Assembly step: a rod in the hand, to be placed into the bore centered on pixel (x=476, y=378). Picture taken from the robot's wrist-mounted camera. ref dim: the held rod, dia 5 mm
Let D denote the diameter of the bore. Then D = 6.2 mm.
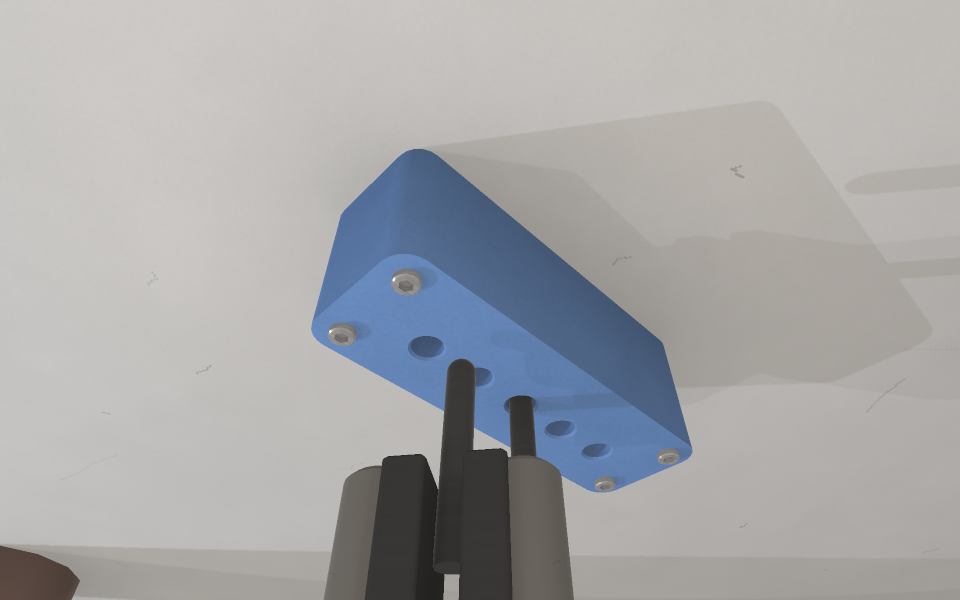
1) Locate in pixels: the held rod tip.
(462, 361)
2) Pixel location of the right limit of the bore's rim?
(492, 379)
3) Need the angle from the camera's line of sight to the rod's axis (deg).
53.4
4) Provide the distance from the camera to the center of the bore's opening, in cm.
11.9 cm
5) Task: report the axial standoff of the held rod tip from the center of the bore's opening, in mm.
6.5
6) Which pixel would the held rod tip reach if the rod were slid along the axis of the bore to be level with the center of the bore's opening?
(462, 333)
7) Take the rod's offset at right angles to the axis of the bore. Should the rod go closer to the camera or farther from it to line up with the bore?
Farther
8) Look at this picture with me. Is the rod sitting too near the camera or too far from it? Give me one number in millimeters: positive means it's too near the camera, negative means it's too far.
+13.2 mm
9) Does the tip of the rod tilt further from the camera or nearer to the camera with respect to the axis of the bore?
Nearer
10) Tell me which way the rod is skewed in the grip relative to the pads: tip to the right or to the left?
Right
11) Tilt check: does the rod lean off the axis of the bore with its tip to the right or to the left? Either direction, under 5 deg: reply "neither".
neither
